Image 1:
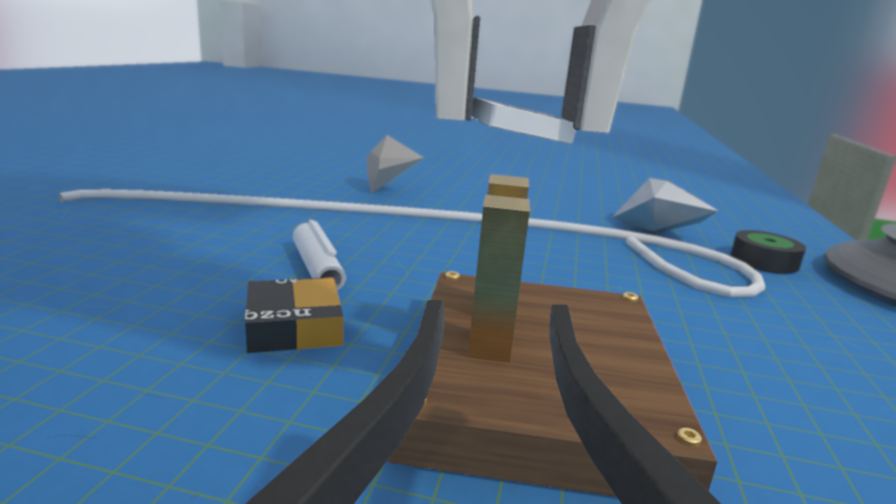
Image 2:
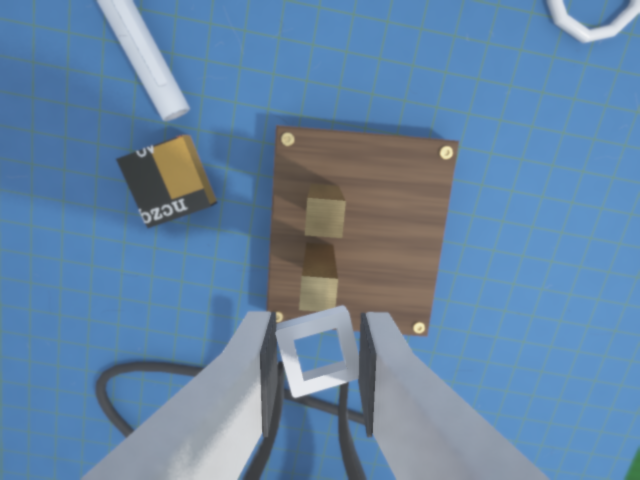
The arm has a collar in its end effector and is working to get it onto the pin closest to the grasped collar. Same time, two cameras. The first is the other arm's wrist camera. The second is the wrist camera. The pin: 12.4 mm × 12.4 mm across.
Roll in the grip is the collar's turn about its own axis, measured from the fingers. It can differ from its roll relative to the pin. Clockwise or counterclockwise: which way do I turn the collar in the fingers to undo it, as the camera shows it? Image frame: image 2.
clockwise
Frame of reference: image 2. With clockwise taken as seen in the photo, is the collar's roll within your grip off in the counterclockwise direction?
Yes
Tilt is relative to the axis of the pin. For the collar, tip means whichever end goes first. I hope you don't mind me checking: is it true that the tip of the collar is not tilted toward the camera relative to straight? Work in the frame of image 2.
Yes
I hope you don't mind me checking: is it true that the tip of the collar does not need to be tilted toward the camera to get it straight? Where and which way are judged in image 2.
No
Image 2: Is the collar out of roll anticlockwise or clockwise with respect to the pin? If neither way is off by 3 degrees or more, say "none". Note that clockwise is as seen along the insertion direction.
Anticlockwise
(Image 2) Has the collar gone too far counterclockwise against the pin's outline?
Yes
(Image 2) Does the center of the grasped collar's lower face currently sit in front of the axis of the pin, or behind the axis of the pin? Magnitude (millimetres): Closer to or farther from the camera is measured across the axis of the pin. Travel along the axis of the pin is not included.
8.0 mm behind
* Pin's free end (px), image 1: (506, 202)
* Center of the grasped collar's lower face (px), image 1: (518, 129)
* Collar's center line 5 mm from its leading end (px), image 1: (523, 109)
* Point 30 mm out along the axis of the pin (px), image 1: (520, 90)
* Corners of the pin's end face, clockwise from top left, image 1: (485, 194), (529, 199), (529, 211), (483, 206)
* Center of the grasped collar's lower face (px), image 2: (318, 346)
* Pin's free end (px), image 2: (318, 294)
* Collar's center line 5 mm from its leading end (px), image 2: (320, 354)
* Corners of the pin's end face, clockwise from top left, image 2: (301, 276), (338, 278), (334, 312), (299, 309)
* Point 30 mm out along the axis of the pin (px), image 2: (318, 336)
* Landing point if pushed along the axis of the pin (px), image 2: (318, 316)
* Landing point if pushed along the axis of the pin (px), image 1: (508, 211)
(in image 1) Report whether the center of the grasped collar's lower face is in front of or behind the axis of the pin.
In front
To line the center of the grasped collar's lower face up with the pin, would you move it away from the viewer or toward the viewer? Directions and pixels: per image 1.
Away
